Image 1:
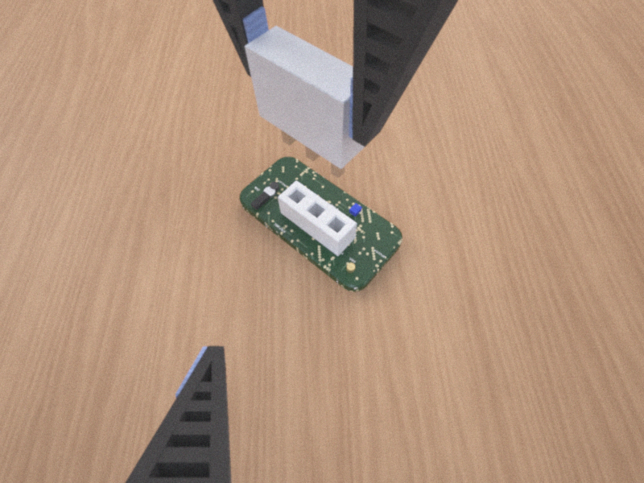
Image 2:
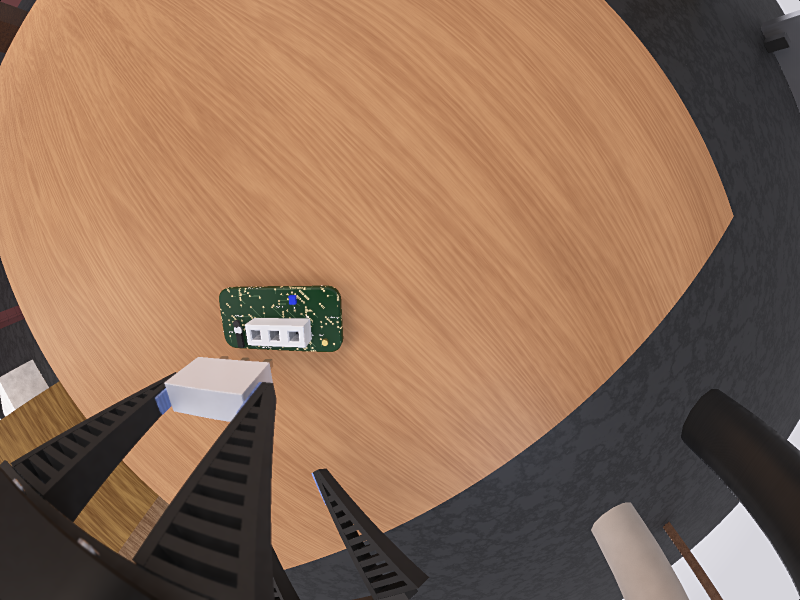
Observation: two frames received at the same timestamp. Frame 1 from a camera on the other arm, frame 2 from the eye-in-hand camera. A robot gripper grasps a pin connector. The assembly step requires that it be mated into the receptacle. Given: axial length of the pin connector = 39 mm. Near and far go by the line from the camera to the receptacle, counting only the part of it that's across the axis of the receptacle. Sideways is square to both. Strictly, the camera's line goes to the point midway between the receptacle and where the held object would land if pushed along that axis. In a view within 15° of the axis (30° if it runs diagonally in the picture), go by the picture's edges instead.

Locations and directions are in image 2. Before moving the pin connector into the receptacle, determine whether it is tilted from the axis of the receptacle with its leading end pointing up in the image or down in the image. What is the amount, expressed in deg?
0°
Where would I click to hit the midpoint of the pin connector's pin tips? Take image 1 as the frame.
(312, 156)
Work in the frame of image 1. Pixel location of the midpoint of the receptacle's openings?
(316, 209)
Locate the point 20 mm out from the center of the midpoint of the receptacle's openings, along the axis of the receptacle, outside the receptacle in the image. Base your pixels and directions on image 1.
(314, 182)
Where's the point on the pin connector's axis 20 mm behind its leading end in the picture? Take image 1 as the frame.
(310, 114)
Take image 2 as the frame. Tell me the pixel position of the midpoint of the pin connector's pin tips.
(246, 361)
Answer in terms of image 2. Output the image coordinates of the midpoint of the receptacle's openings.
(274, 336)
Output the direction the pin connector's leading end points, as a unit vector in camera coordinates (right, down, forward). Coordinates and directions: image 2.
[0.00, -0.24, 0.97]
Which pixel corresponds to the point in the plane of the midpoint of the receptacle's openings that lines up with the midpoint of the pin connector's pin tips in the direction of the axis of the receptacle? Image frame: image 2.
(273, 335)
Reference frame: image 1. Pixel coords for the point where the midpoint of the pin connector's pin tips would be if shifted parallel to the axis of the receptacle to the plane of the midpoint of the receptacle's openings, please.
(316, 208)
